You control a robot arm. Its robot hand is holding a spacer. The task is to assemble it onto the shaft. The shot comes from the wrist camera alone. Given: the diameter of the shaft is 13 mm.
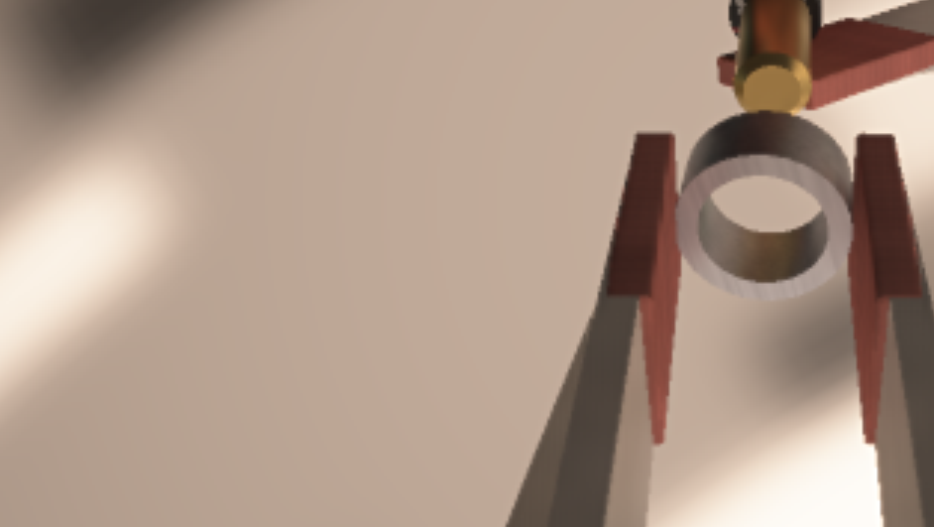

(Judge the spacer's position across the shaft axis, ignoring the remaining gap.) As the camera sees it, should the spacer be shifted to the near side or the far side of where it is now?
the near side
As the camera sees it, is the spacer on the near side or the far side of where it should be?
the far side
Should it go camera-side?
Yes.
